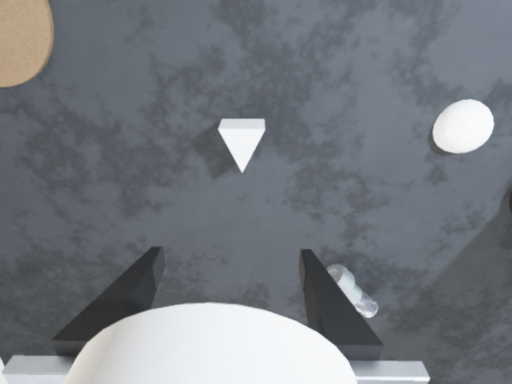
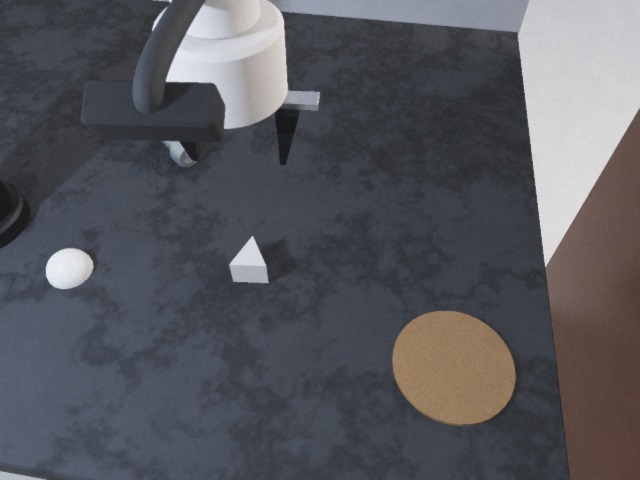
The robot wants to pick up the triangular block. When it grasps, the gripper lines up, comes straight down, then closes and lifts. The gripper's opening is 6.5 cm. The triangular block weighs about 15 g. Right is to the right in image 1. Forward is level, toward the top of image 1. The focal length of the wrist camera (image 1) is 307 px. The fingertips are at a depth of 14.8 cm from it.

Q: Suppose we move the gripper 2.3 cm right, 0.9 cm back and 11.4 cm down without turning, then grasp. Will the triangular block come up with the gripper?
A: No.
